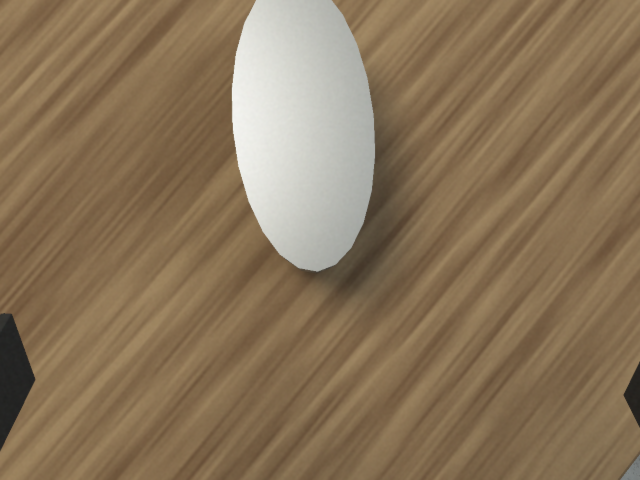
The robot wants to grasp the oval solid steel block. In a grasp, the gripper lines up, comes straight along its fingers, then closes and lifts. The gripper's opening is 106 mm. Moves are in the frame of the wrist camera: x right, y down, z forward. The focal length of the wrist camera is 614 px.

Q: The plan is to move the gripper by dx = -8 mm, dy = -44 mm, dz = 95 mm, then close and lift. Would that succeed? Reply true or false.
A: true

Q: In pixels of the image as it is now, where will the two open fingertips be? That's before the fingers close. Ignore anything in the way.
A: [141, 161] and [464, 170]
